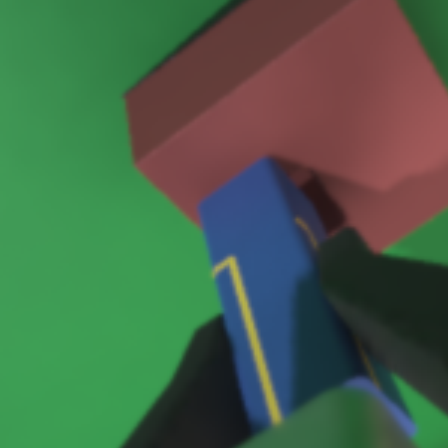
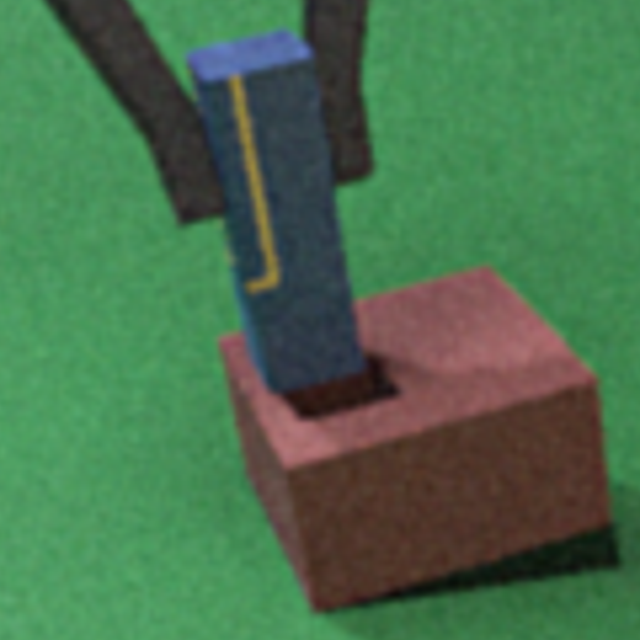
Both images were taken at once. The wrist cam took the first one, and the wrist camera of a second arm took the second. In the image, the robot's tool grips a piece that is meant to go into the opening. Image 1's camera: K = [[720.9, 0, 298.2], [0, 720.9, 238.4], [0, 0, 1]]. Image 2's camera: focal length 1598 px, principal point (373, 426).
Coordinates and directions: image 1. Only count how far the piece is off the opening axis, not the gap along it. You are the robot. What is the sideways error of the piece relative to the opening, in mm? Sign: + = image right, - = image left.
-7.0 mm
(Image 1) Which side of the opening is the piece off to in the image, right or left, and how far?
Left, 7.0 mm
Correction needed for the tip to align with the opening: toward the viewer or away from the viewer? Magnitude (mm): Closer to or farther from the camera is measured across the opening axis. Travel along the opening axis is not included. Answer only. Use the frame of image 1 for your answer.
away, 8.8 mm
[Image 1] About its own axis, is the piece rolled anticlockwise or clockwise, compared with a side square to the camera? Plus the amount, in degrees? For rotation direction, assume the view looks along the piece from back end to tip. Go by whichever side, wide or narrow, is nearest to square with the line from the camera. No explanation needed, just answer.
anticlockwise, 19.3°
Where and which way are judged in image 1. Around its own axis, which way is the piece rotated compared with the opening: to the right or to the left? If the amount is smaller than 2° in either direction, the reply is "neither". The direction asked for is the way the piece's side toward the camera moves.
neither
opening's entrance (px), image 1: (292, 220)
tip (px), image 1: (257, 208)
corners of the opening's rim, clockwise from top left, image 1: (230, 219), (305, 166), (351, 222), (281, 270)
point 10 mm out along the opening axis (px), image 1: (302, 245)
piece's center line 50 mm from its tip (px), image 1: (311, 361)
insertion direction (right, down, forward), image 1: [-0.24, -0.59, 0.77]
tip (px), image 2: (305, 361)
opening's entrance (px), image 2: (338, 385)
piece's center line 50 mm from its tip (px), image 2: (263, 139)
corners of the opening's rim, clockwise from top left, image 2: (275, 376), (373, 350), (404, 394), (301, 422)
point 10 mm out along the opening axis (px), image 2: (331, 343)
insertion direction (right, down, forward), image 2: [0.14, 0.85, 0.50]
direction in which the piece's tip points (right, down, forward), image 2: [0.14, 0.85, 0.50]
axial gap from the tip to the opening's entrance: 2.0 mm
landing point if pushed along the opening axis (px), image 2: (307, 369)
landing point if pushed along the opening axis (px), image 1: (255, 204)
